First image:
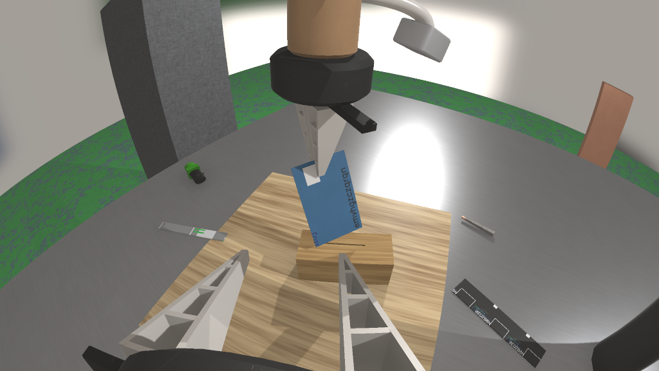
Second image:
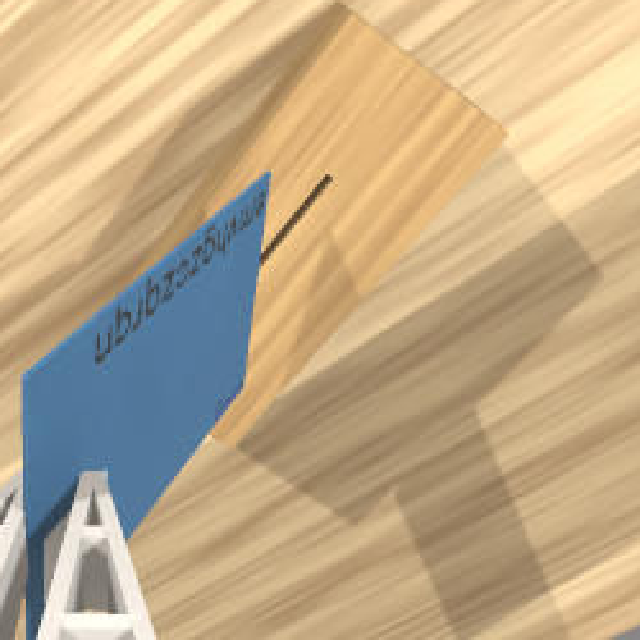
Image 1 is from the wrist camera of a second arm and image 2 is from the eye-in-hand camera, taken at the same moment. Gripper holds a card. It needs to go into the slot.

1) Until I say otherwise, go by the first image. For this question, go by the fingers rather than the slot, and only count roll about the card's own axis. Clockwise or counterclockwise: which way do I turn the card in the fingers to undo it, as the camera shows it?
counterclockwise

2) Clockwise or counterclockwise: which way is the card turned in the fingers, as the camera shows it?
clockwise

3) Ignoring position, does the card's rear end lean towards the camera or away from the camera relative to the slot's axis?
Away

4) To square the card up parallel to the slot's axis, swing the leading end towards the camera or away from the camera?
Away

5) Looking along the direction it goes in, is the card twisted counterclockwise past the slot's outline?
Yes.

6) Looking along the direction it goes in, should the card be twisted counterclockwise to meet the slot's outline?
No.

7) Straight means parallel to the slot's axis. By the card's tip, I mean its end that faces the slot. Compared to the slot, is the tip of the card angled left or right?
Right.

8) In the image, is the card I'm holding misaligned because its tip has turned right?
Yes
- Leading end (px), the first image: (339, 237)
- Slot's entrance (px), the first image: (339, 244)
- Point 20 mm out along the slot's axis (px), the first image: (339, 231)
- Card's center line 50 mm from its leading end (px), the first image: (327, 193)
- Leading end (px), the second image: (254, 285)
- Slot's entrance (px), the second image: (255, 268)
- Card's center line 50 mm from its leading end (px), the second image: (147, 403)
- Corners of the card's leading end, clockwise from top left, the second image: (266, 177), (270, 178), (244, 382), (241, 381)
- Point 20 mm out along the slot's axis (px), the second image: (254, 302)
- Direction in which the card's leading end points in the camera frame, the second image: [0.45, -0.38, 0.81]
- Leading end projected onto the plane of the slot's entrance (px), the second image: (255, 267)
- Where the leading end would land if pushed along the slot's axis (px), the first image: (339, 244)
